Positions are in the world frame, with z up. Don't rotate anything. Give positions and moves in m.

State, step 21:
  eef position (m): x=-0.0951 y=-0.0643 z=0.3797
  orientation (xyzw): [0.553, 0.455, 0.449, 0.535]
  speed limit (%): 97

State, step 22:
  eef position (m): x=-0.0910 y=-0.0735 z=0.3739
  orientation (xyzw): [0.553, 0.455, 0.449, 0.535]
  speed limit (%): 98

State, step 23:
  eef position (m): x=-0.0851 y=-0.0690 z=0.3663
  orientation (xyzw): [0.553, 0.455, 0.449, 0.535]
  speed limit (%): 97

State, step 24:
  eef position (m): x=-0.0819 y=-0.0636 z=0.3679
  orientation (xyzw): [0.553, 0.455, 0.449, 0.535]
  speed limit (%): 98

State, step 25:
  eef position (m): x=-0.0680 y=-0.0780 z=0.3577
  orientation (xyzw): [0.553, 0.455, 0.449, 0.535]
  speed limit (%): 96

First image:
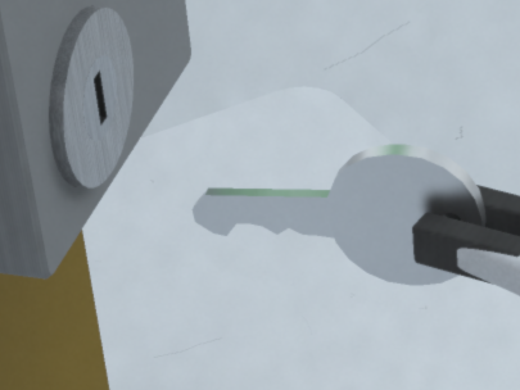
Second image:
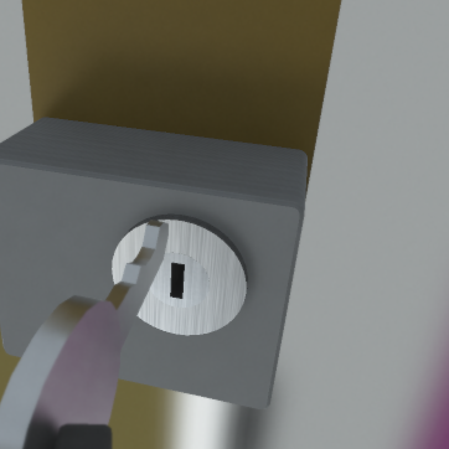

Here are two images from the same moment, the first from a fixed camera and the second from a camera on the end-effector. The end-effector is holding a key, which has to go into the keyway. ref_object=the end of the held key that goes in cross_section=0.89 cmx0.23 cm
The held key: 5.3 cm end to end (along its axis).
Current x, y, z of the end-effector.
x=-0.0680 y=-0.0780 z=0.3577
